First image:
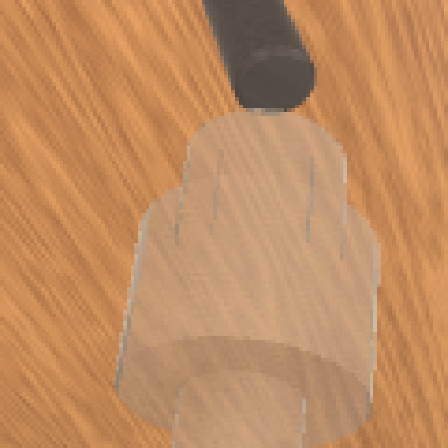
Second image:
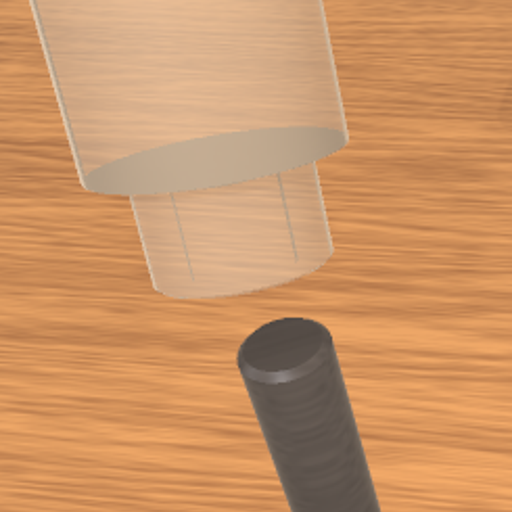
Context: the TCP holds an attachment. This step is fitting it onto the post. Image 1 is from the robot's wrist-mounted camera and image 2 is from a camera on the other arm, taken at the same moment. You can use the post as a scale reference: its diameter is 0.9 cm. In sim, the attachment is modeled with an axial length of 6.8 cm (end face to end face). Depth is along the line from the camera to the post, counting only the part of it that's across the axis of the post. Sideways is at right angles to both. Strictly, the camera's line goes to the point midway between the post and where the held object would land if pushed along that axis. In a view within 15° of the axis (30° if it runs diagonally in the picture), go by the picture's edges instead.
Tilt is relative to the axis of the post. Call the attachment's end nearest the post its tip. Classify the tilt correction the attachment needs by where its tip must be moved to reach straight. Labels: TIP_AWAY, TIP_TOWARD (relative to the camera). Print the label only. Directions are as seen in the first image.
TIP_AWAY
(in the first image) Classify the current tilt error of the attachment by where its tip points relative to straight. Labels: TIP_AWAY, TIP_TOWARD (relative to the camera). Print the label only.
TIP_TOWARD
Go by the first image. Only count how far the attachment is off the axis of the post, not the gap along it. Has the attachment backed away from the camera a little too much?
Yes
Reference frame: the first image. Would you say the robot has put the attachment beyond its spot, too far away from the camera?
Yes
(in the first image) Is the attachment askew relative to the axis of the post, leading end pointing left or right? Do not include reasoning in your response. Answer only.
right
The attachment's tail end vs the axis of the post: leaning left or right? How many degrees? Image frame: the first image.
19° left
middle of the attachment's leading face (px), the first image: [266, 159]
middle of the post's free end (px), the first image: [276, 85]
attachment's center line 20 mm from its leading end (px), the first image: [250, 329]
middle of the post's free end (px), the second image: [283, 343]
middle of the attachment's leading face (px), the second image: [245, 267]
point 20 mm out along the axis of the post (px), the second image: [228, 173]
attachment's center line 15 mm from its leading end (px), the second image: [209, 113]
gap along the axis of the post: 6.1 mm
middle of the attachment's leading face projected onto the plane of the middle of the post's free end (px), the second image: [261, 314]
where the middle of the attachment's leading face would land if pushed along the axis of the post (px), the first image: [254, 124]
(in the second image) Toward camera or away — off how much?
5.2 mm away from the camera.
